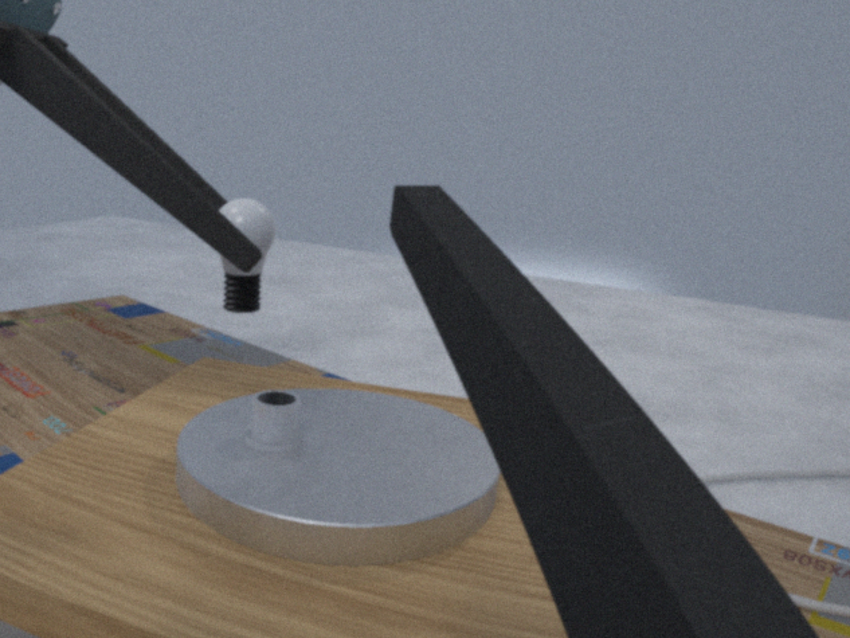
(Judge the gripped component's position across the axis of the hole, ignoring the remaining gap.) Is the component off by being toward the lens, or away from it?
Toward the lens, 7.3 mm.

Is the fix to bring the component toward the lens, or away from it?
Away from the lens, 7.3 mm.

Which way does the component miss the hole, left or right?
left

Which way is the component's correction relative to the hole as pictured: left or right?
Right

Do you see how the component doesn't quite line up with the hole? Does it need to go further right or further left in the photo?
It needs to go further right.
